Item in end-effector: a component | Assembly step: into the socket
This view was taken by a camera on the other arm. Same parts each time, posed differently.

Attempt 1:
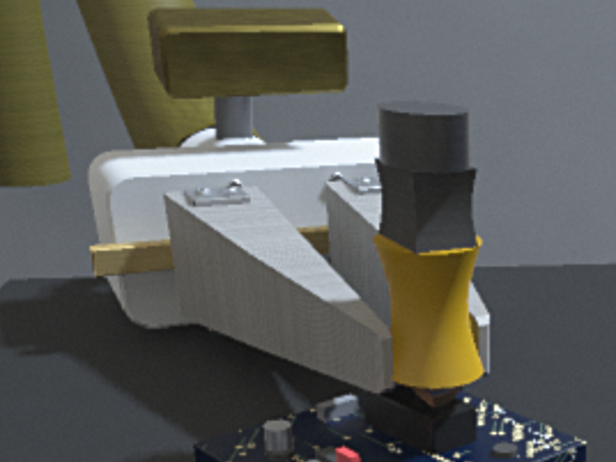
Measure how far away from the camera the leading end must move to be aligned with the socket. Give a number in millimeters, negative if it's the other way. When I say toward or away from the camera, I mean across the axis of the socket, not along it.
4.4
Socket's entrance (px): [418, 398]
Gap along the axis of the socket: 1.5 mm

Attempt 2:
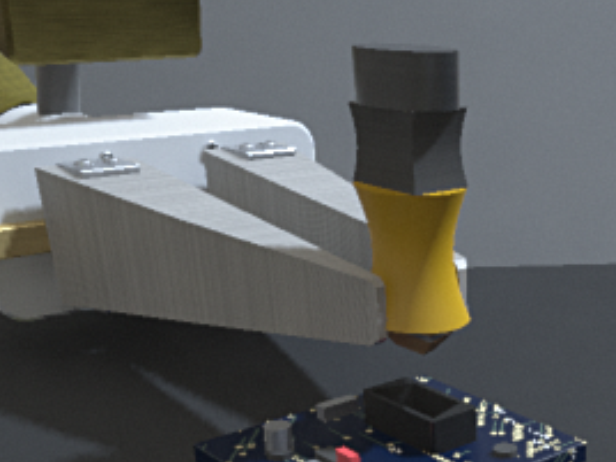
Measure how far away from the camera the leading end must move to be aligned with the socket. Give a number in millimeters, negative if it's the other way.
0.0
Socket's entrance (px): [418, 398]
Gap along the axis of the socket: 13.4 mm

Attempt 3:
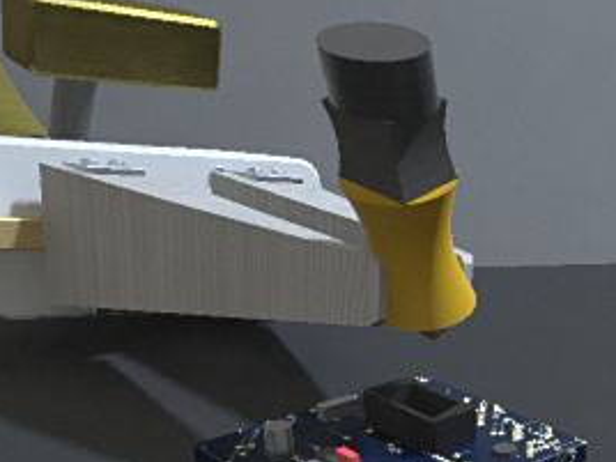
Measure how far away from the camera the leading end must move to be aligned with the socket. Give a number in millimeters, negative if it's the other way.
0.7
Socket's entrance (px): [418, 398]
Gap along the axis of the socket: 18.4 mm

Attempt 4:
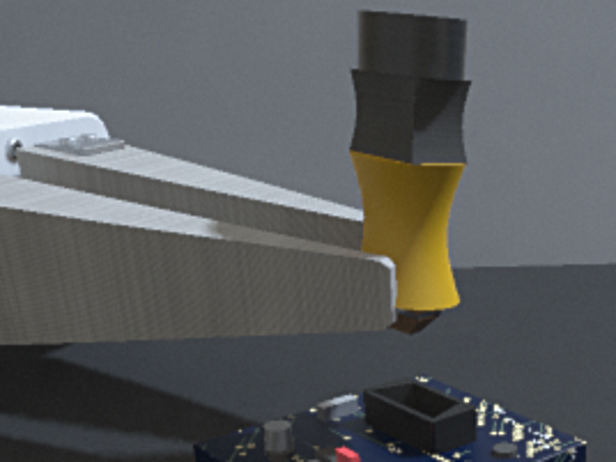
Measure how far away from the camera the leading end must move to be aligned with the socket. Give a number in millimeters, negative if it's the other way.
4.8
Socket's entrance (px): [418, 398]
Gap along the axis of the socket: 20.0 mm

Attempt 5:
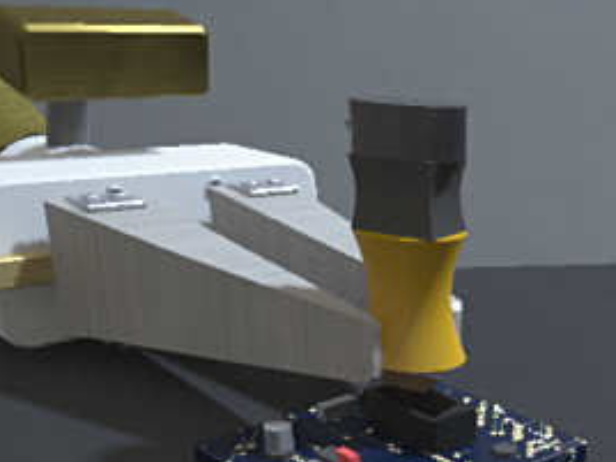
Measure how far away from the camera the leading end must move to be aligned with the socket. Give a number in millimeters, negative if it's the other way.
-4.1
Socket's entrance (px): [418, 398]
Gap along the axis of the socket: 1.9 mm
